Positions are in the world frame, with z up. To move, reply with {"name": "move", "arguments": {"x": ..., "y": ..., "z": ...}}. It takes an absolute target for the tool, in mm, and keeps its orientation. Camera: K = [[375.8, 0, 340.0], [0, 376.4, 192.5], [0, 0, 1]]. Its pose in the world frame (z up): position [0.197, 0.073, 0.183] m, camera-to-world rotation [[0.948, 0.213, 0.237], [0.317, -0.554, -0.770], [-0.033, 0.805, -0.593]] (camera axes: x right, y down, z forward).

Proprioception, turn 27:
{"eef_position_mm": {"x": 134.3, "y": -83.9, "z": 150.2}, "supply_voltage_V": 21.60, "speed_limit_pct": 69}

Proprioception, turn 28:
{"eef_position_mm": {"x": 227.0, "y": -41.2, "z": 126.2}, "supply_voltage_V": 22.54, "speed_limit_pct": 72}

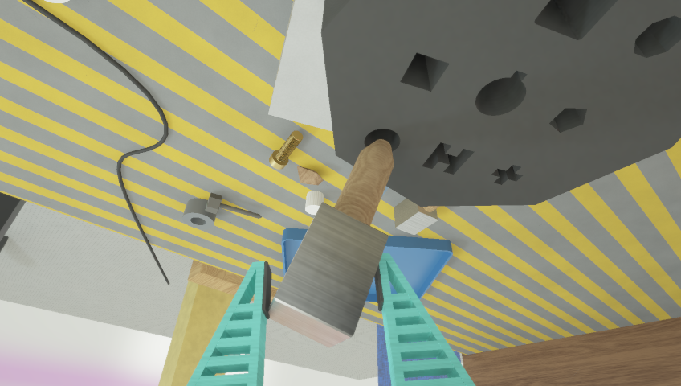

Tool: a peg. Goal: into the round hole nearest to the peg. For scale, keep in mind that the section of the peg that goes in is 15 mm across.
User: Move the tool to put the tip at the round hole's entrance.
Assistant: {"name": "move", "arguments": {"x": 226.8, "y": -41.3, "z": 124.0}}
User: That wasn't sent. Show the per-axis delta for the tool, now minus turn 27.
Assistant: {"x": 92.7, "y": 42.7, "z": -24.0}
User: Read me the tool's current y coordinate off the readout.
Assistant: -41.2 mm
